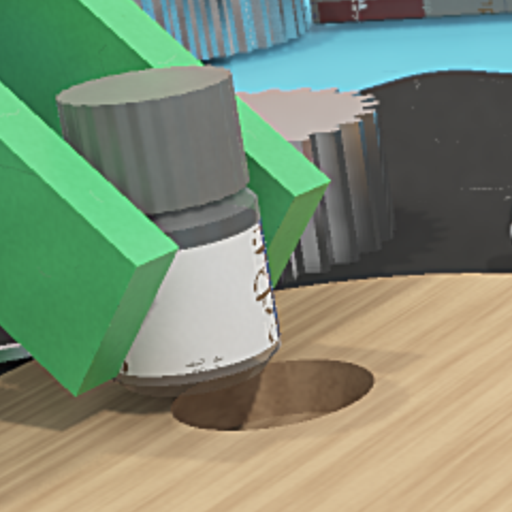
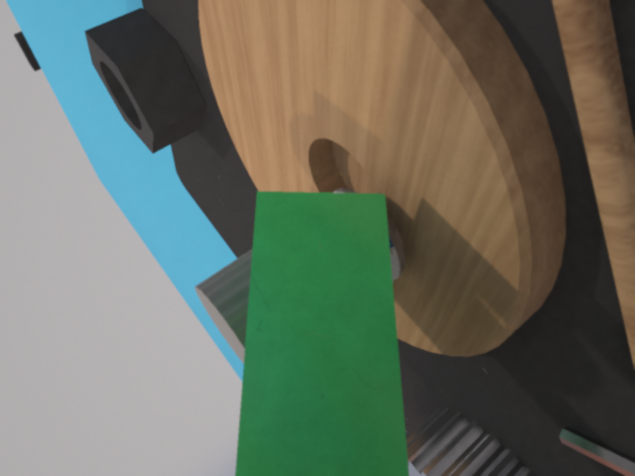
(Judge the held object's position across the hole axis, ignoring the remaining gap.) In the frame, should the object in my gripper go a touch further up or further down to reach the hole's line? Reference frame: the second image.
up
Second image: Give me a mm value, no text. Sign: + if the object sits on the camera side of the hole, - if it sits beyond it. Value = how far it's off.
4.5
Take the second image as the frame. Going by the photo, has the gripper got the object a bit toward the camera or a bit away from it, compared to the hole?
A bit toward the camera, 4.5 mm.
